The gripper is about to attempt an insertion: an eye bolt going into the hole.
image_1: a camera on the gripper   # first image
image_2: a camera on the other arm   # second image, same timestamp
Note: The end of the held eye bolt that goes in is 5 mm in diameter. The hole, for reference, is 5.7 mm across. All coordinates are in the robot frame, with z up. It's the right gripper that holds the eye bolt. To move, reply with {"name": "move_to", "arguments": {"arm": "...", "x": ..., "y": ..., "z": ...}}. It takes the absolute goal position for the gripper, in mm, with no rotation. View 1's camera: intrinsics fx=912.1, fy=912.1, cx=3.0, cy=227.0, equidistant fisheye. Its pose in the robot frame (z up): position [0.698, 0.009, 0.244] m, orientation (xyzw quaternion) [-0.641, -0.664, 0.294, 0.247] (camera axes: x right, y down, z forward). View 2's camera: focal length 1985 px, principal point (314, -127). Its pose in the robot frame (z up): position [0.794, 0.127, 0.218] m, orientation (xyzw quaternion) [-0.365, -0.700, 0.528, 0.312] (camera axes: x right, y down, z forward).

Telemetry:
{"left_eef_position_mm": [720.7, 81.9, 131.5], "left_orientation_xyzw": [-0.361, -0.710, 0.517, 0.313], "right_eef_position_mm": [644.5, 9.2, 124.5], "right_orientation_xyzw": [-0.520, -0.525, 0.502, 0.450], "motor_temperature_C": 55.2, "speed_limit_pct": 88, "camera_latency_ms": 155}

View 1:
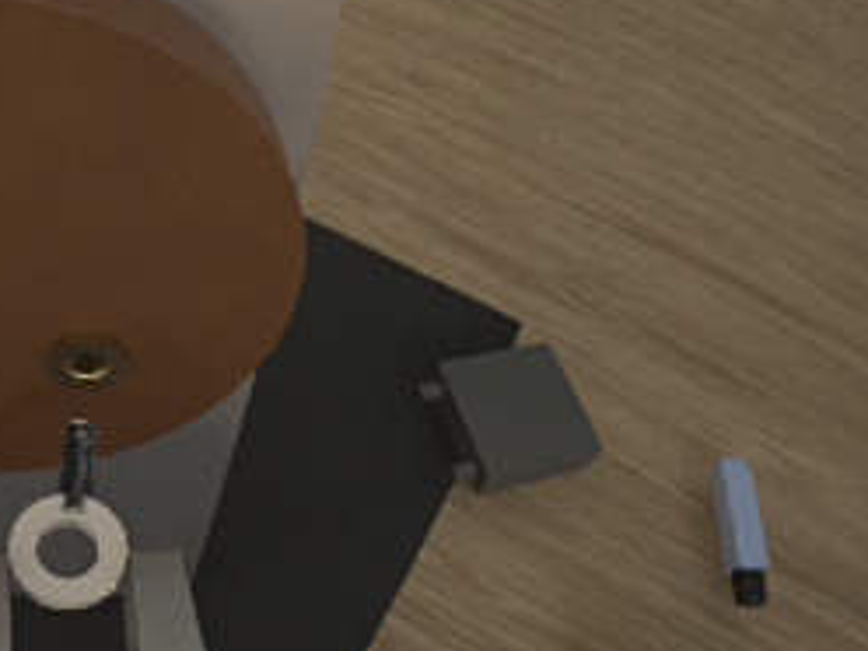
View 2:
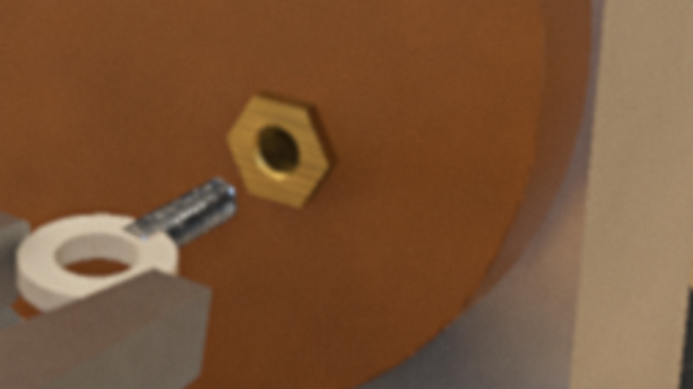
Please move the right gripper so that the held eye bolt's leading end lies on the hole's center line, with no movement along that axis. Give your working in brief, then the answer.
Now at [644.5, 9.2, 124.5]
Move by [0.0, 1.1, 2.8]
x: 644.5 + 0.0 = 644.5
y: 9.2 + 1.1 = 10.3
z: 124.5 + 2.8 = 127.3
Final answer: {"name": "move_to", "arguments": {"arm": "right", "x": 644.5, "y": 10.3, "z": 127.3}}
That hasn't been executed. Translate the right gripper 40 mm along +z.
{"name": "move_to", "arguments": {"arm": "right", "x": 644.5, "y": 9.2, "z": 164.5}}
